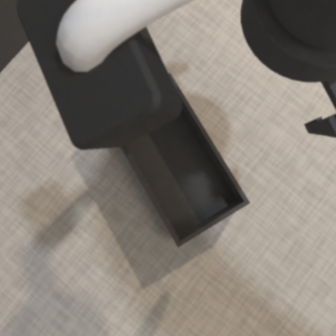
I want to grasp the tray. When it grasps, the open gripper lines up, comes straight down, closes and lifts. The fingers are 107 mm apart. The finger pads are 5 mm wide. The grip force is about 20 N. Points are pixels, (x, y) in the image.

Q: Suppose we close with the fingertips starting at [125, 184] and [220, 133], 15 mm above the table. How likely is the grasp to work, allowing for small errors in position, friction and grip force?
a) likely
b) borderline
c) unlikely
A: a
